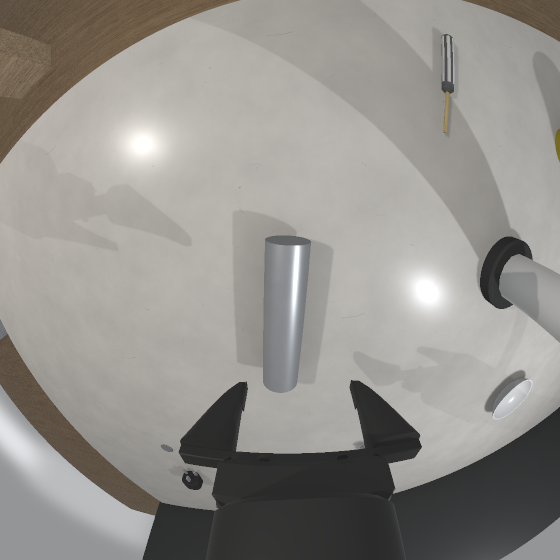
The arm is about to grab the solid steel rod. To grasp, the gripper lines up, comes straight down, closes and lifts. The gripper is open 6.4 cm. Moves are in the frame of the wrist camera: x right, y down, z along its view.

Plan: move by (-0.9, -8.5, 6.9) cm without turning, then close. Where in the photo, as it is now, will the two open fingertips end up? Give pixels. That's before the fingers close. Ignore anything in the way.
(246, 257) and (320, 256)

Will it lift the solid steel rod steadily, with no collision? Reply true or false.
false
